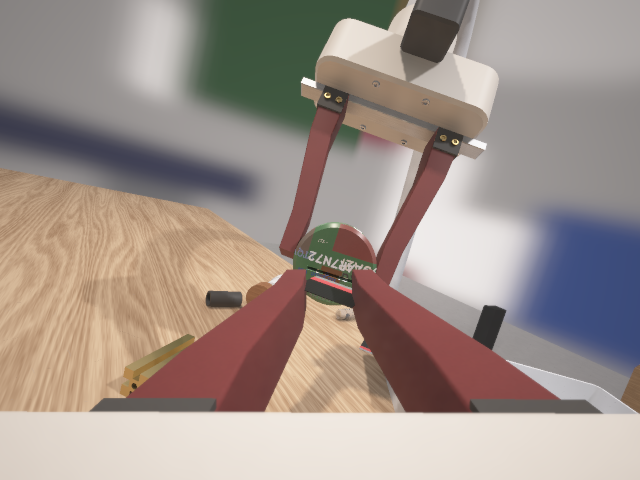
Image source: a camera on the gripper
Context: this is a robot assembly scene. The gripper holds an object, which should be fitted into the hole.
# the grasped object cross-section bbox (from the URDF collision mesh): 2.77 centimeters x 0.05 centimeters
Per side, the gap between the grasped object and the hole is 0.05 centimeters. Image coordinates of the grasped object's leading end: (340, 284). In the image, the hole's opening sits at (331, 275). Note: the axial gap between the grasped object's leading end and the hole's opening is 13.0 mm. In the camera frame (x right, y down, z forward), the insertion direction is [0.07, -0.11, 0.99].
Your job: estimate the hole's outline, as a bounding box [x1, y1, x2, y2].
[307, 266, 356, 284]
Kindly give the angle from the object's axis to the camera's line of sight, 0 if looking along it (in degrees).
18
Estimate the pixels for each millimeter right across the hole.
1.8
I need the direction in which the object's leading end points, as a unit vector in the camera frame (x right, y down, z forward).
[0.32, -0.03, 0.95]
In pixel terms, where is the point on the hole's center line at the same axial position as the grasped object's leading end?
(330, 280)
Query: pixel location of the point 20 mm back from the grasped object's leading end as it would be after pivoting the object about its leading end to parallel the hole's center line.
(340, 295)
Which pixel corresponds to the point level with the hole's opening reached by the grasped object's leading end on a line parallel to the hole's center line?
(340, 278)
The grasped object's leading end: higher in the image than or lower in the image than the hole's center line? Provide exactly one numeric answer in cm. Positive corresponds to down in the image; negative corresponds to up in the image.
0.19
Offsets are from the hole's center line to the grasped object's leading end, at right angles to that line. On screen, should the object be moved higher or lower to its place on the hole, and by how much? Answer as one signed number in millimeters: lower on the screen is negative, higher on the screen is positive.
+1.9 mm
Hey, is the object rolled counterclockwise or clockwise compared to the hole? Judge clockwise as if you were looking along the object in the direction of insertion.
Counterclockwise
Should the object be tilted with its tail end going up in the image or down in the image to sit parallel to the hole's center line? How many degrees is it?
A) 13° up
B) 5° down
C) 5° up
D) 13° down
B
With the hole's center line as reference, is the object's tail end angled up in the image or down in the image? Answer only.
Up
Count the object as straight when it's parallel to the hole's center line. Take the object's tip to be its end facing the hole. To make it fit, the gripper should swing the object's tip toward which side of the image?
Left
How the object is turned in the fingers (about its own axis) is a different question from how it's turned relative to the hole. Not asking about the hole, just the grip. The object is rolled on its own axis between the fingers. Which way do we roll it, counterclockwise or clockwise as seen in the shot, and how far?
Counterclockwise, 16°
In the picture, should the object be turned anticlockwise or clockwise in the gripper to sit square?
anticlockwise
